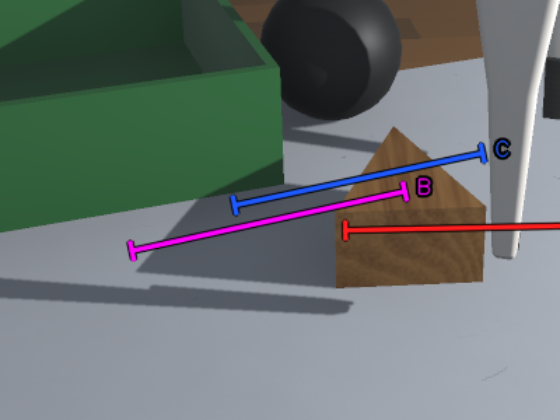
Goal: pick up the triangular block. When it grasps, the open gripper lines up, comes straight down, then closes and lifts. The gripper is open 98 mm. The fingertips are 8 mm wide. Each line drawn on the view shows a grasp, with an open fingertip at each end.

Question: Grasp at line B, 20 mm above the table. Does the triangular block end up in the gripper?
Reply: No
